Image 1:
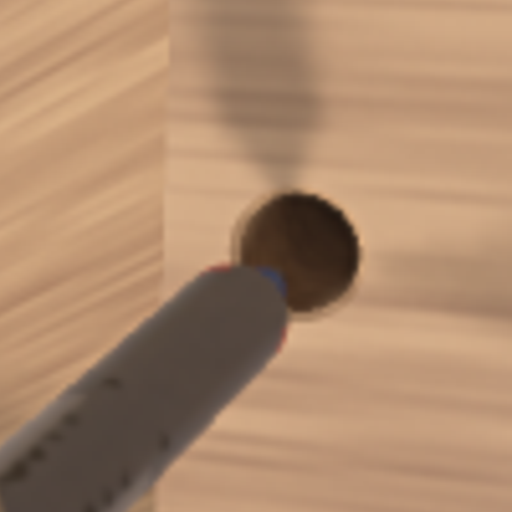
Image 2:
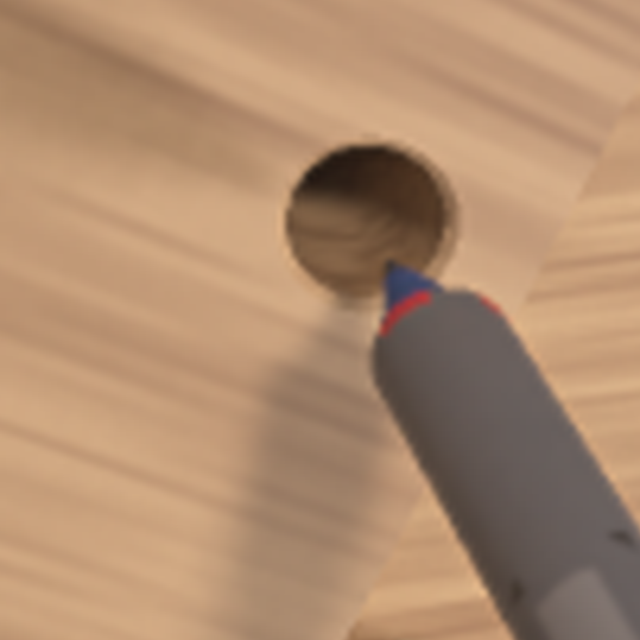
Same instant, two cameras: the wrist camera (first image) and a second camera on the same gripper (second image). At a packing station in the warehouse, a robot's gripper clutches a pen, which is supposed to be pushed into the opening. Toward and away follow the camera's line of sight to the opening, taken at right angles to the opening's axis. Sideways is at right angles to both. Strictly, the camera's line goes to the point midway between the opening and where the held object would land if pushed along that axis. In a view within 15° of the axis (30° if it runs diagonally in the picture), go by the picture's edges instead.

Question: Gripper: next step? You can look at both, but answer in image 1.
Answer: It's lined up and straight, so push it straight in.
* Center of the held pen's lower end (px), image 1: (278, 274)
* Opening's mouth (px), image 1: (297, 255)
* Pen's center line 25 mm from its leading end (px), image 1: (190, 358)
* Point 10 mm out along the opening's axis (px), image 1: (266, 285)
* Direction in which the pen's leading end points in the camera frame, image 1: [0.44, -0.35, 0.83]
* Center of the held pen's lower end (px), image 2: (390, 266)
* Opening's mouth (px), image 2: (369, 226)
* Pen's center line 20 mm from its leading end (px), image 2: (470, 402)
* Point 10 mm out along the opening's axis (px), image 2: (405, 288)
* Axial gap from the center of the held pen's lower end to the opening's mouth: 6.6 mm
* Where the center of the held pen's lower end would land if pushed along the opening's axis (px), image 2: (366, 225)
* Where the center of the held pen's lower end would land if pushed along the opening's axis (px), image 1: (299, 255)
